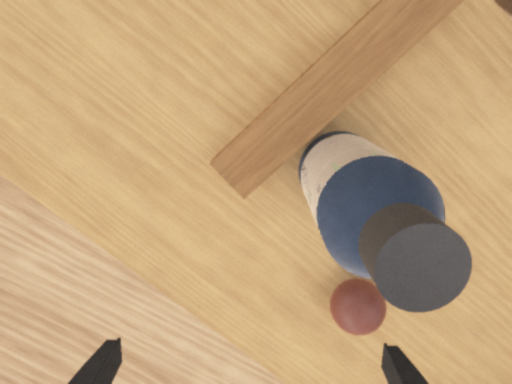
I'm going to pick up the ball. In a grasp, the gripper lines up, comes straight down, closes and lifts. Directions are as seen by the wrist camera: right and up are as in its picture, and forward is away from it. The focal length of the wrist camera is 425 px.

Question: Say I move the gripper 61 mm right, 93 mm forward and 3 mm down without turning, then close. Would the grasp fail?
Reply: No

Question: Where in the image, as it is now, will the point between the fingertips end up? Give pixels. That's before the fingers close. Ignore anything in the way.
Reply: [356, 298]

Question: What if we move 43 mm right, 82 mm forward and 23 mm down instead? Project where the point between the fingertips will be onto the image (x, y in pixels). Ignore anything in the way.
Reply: [328, 337]

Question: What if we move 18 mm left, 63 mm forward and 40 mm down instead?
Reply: [218, 383]
